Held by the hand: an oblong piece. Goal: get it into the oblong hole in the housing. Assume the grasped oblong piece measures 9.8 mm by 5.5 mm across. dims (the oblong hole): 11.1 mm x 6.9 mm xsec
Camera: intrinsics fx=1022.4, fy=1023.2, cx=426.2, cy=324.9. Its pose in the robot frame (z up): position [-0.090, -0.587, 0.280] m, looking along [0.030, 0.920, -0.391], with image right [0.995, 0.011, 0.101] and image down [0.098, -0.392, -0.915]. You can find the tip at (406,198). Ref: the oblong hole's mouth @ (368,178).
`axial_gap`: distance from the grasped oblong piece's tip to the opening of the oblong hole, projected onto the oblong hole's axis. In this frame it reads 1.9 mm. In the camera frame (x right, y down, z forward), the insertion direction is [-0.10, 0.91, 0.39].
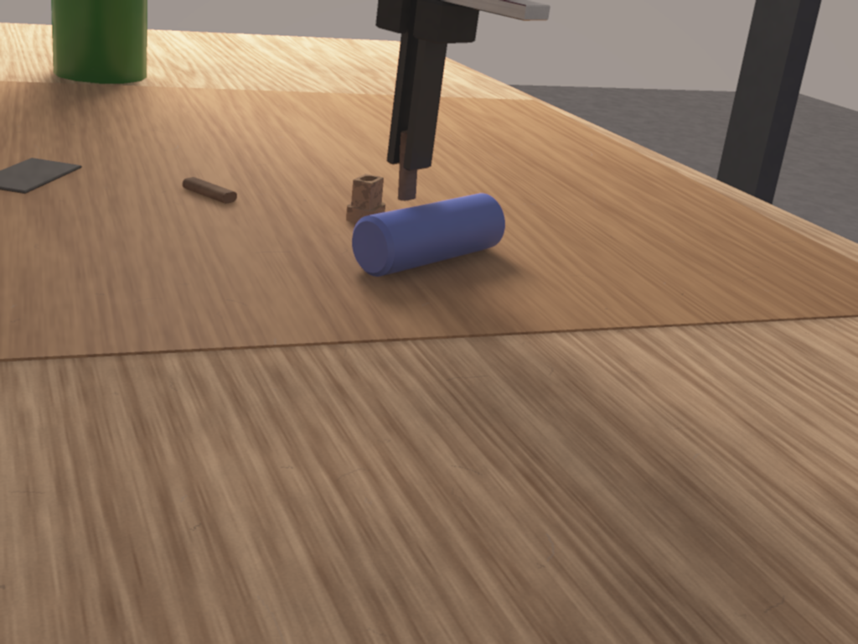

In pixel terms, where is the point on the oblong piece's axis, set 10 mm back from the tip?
(407,177)

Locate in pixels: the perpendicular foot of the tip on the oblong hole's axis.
(368,174)

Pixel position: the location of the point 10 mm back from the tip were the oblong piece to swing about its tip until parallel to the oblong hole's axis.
(408,177)

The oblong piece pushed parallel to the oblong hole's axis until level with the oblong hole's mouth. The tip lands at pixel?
(406,202)

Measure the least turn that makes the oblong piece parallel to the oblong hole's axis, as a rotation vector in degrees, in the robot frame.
[1, 2, 0]

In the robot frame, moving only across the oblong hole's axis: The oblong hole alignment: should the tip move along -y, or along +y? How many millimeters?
+y, 35.3 mm

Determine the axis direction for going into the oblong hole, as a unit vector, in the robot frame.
[0.00, 0.00, -1.00]

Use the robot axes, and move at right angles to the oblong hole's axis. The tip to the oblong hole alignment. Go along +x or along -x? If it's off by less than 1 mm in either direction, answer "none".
-x

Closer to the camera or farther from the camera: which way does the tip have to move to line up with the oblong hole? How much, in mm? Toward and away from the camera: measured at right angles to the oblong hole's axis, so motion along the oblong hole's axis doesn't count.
Farther, 35.7 mm

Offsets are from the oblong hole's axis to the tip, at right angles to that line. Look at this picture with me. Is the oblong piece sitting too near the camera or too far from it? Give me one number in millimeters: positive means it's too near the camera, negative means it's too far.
+35.7 mm

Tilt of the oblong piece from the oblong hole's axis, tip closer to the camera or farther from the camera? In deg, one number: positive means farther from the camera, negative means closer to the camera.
-1

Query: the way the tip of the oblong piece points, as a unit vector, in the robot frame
[0.04, -0.02, -1.00]

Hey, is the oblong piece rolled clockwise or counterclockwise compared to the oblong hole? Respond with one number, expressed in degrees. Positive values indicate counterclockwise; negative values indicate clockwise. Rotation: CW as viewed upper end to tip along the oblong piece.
-21
